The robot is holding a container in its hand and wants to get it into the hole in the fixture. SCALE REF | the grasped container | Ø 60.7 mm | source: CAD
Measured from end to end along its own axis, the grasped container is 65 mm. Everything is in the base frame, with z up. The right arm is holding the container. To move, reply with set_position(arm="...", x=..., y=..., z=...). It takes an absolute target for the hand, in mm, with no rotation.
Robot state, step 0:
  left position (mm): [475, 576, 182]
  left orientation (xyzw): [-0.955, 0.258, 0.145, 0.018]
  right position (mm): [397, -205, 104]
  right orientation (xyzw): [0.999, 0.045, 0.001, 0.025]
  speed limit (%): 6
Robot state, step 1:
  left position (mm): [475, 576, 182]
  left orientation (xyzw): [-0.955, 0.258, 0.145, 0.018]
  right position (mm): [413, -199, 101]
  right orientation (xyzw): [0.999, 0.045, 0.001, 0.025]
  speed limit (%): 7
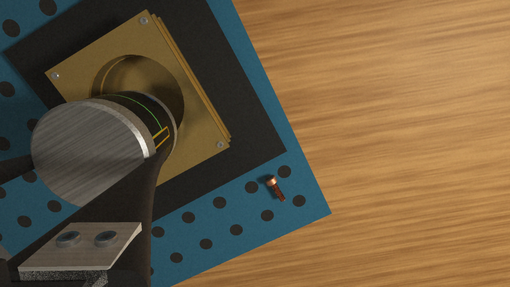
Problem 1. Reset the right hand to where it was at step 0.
set_position(arm="right", x=397, y=-205, z=104)
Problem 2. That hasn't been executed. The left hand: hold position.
set_position(arm="left", x=475, y=576, z=182)
